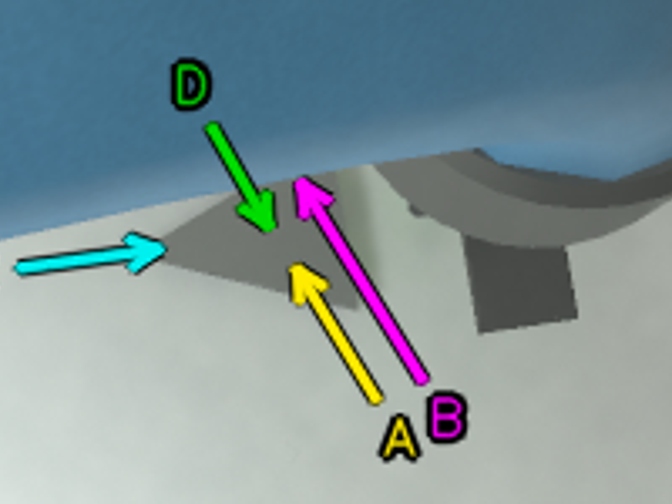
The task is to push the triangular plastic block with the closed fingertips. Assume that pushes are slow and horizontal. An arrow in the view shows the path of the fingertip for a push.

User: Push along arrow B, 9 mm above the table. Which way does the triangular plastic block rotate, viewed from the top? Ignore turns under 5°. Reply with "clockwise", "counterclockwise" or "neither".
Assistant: counterclockwise
